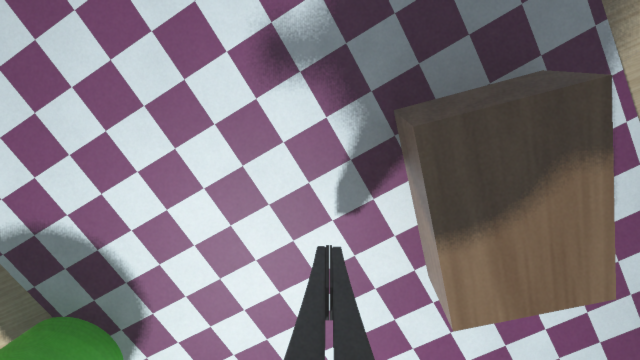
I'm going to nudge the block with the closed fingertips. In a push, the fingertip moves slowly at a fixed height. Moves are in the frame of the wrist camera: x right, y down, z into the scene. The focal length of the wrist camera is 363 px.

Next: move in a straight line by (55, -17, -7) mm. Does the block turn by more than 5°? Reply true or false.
false

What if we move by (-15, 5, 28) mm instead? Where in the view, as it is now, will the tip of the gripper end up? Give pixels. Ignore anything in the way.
(297, 257)
